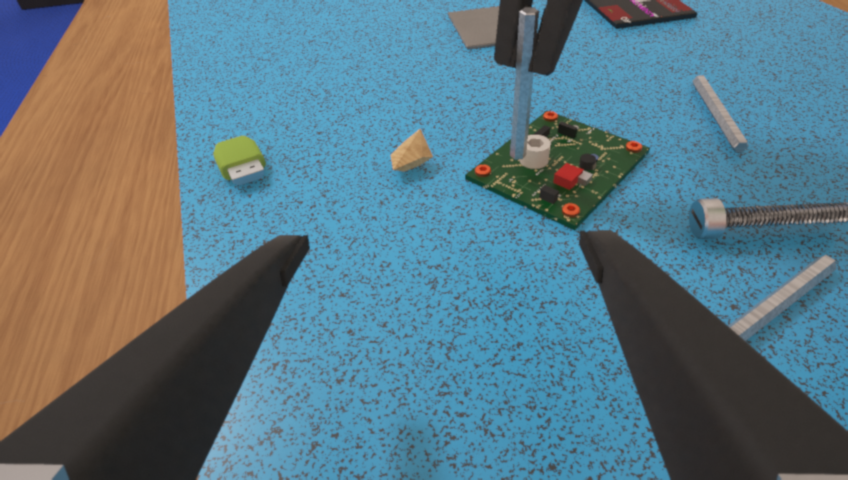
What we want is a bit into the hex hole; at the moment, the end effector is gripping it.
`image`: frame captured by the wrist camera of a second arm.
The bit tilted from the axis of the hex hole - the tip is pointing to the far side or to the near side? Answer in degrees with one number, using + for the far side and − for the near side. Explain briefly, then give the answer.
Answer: Tip at x=518, y=155
50 mm back along its center line: x=527, y=41
If it were straight, that would be at x=527, y=41
The difference has a component of 0.0 px to the near side
At about 1.22 px/mm, that's 0.0 / 1.22 = 0.0 mm
Its tail end leans asin(0.0 / 50) = 0° that way
So: 0

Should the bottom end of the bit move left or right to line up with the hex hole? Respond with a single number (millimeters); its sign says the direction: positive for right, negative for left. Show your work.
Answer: Tip at x=518, y=155, hex hole at x=535, y=142
Gap along the axis ≈ 0.1 mm
Pushed straight in, it lands at x=518, y=156
Its miss has a component of 16.3 px left
Scale that way ≈ 2.37 px/mm
Offset = 16.3 / 2.37 = 6.9 mm
So: 6.9

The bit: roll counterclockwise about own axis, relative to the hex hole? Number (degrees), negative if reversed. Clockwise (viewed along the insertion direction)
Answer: 8

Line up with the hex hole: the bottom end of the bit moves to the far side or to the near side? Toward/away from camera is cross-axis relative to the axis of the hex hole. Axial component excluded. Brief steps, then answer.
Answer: Tip at x=518, y=155, hex hole at x=535, y=142
Gap along the axis ≈ 0.1 mm
Pushed straight in, it lands at x=518, y=156
Its miss has a component of 14.5 px to the near side
Scale that way ≈ 1.34 px/mm
Offset = 14.5 / 1.34 = 10.8 mm
So: far side

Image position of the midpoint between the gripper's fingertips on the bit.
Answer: x=522, y=69

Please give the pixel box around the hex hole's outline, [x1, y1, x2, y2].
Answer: [527, 138, 543, 147]

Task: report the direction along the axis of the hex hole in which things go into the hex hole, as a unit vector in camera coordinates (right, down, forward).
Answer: [0.04, 0.73, 0.69]
